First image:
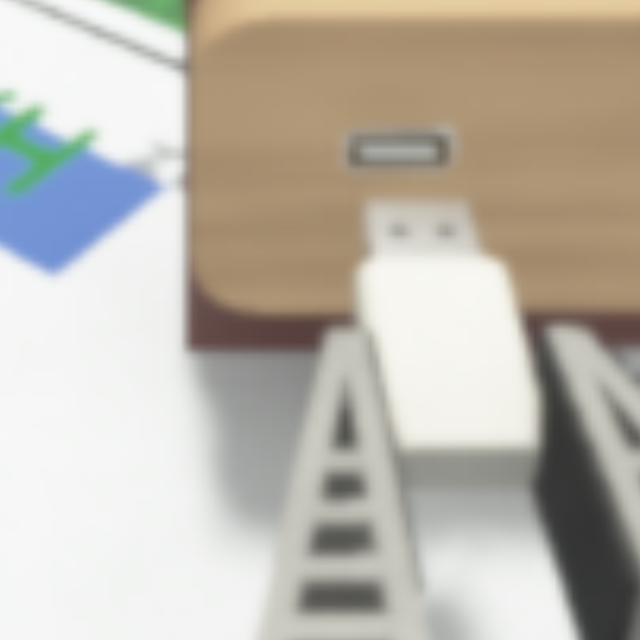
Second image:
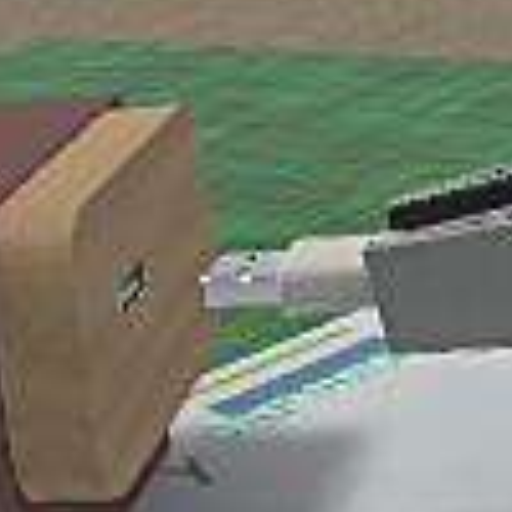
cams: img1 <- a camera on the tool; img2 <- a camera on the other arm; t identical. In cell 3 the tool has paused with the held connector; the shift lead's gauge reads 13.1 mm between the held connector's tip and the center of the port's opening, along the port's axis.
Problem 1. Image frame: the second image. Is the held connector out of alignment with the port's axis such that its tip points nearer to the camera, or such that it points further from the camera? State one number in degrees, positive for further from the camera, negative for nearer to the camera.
-0.2

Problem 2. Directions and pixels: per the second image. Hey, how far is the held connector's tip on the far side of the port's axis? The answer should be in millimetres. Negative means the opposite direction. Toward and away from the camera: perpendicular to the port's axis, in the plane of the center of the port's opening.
0

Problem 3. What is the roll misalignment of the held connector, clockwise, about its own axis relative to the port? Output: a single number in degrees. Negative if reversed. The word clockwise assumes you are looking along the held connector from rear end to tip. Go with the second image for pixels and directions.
0.0
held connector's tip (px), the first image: (413, 215)
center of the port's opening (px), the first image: (399, 149)
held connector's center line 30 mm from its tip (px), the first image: (452, 404)
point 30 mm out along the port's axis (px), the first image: (433, 316)
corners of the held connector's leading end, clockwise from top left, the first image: (363, 200), (467, 199), (462, 229), (360, 230)
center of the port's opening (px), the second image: (132, 286)
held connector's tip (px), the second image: (212, 281)
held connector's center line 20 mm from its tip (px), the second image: (338, 273)
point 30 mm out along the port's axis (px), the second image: (319, 276)
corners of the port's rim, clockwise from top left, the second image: (140, 258), (145, 288), (123, 315), (118, 285)
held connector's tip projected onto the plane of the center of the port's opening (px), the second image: (131, 285)
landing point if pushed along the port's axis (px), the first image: (400, 148)

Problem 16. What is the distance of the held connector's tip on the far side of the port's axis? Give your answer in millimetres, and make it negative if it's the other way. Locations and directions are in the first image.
0
